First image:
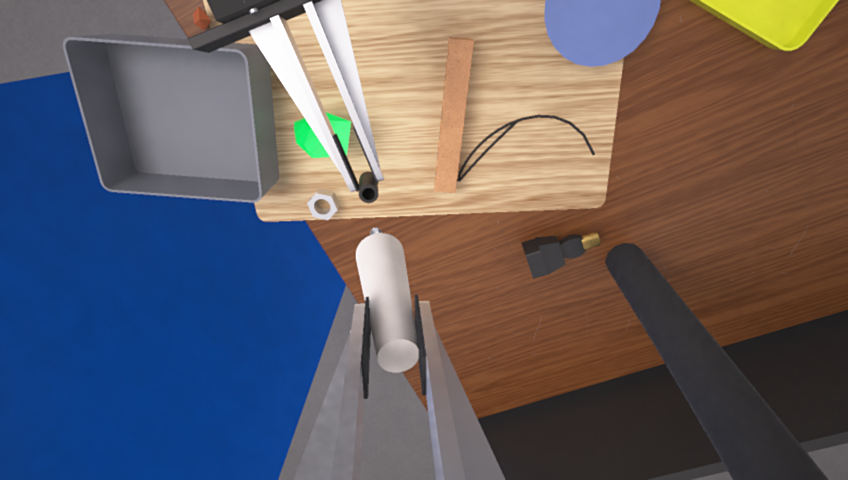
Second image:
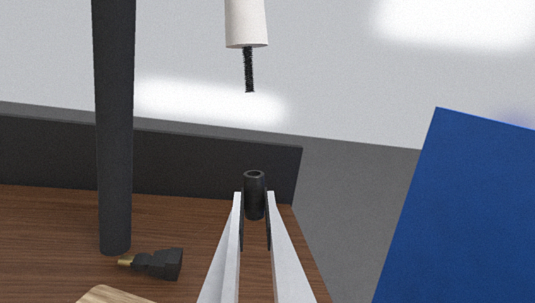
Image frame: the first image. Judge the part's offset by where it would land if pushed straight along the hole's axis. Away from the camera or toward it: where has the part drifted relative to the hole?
Away from it
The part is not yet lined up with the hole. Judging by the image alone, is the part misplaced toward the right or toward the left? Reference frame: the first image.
Toward the right
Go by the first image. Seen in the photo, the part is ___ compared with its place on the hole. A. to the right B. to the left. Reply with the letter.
A
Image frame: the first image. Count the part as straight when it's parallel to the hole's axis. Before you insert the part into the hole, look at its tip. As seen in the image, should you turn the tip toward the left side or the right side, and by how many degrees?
The right side, 3.3 degrees
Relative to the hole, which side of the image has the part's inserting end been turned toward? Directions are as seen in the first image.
Left
